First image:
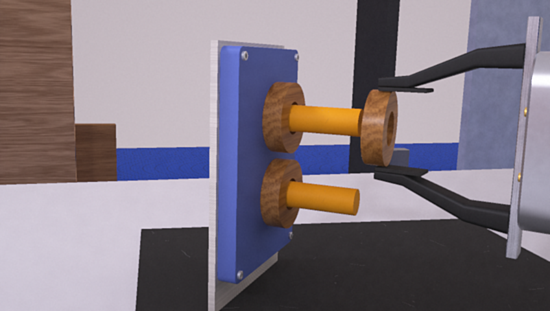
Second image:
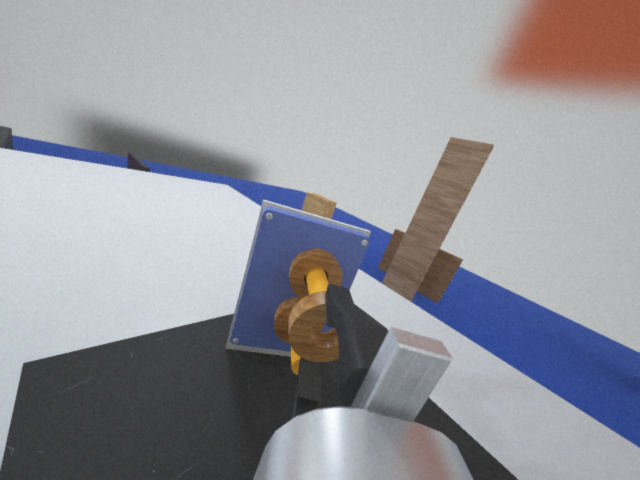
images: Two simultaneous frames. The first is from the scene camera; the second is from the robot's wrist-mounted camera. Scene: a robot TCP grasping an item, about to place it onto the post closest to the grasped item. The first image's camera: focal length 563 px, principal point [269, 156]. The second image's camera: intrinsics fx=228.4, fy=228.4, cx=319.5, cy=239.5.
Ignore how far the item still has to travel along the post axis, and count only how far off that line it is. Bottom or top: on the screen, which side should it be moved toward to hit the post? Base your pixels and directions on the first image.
top

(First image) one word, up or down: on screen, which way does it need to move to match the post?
up

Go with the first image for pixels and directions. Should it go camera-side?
No.

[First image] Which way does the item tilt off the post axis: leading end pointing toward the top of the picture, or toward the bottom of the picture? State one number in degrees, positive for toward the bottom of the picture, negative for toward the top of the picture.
-1
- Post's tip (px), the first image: [361, 123]
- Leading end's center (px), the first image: [369, 127]
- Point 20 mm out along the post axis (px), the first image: [392, 125]
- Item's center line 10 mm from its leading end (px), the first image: [385, 128]
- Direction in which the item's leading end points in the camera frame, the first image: [-0.92, -0.11, 0.37]
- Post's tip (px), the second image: [325, 312]
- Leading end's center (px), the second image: [323, 319]
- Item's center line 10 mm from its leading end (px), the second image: [326, 330]
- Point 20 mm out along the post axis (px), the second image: [330, 333]
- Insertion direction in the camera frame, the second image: [-0.15, -0.36, 0.92]
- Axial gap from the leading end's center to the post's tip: 6.0 mm
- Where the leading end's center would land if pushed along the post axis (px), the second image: [322, 314]
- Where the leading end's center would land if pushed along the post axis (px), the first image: [360, 126]
